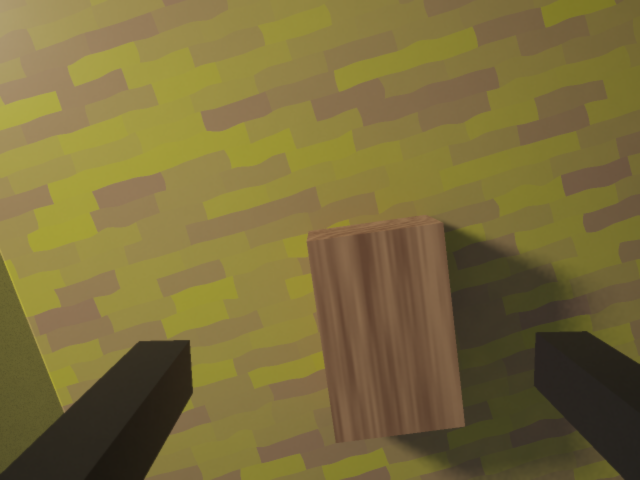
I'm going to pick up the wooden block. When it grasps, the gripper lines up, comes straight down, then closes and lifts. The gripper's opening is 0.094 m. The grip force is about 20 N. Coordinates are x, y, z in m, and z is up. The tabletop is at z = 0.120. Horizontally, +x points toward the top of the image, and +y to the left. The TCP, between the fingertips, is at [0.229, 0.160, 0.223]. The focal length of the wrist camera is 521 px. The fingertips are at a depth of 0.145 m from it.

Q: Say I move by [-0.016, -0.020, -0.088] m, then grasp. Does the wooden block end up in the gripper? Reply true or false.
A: true

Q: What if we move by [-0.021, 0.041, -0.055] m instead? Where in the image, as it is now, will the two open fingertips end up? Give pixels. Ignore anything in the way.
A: [123, 361] and [365, 356]

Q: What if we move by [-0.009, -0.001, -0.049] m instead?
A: [228, 338] and [480, 332]

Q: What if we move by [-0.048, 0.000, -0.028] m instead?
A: [217, 467] and [491, 462]
